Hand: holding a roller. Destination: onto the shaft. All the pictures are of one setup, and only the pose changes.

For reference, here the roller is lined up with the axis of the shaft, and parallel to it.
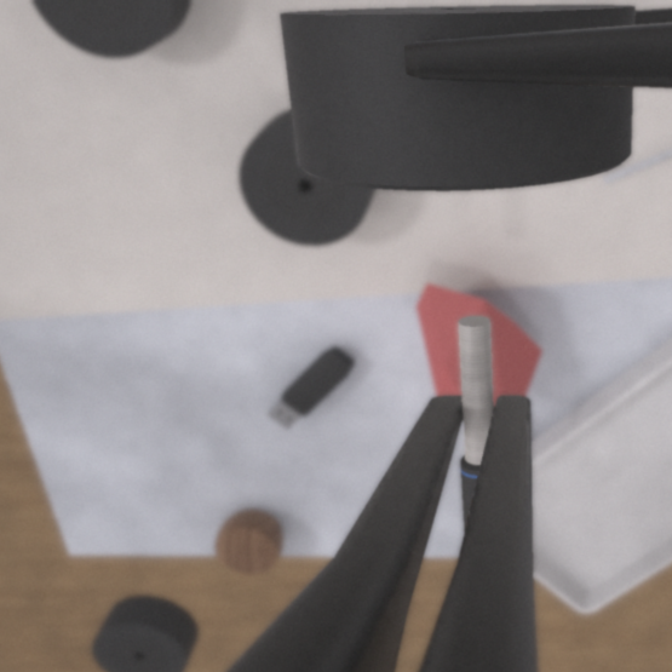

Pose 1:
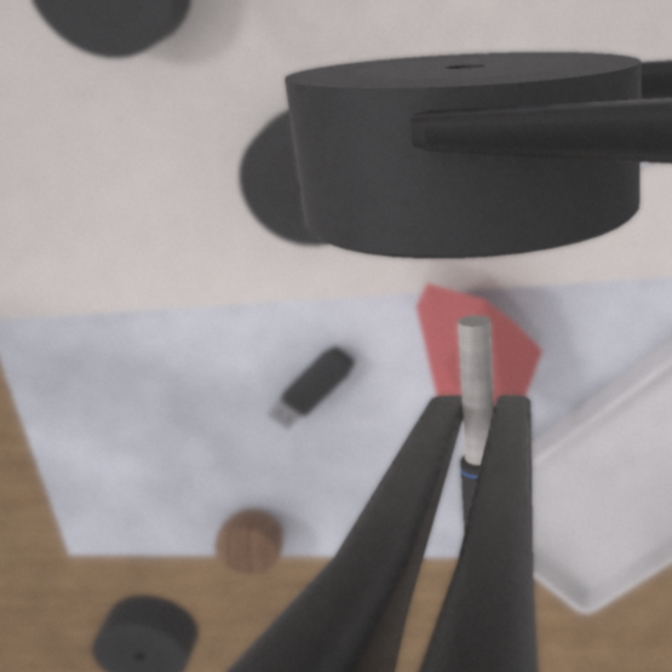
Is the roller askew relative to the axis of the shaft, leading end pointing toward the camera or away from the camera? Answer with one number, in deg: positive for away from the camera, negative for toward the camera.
0

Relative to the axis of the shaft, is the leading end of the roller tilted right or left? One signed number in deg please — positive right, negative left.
1

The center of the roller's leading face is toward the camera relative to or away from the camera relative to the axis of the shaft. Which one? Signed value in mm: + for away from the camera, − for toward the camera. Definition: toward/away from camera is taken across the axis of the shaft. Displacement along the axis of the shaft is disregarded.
-3.6
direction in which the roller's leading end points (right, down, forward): [0.04, 0.92, 0.39]
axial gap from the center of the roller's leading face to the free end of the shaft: 18.7 mm
